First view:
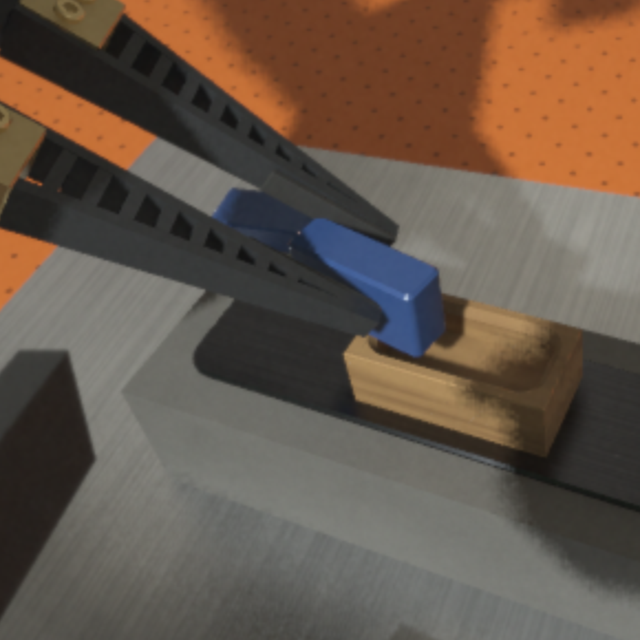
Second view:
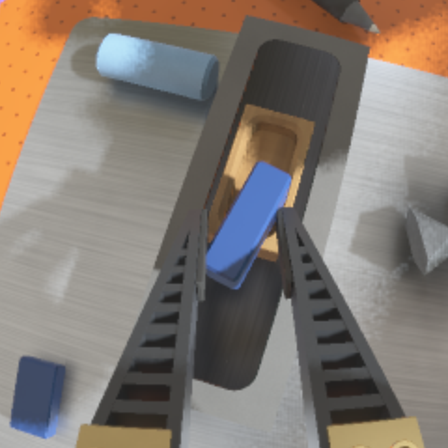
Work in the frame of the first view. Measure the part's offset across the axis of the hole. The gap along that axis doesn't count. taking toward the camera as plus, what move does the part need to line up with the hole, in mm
+11.4 mm
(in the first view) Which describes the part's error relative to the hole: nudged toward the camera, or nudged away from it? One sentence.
It's nudged away from the camera.
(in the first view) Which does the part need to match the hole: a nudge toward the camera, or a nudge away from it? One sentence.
It needs a nudge toward the camera.
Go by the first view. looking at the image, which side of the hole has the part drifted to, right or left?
left
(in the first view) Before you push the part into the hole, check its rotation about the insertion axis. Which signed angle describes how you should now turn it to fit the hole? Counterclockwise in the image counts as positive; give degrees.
+11.1°
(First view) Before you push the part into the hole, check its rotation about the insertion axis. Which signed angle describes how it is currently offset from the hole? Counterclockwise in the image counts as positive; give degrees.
-11.1°
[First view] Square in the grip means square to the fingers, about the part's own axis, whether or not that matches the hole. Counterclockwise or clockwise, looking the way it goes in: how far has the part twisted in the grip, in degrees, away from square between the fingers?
clockwise, 29.4 degrees
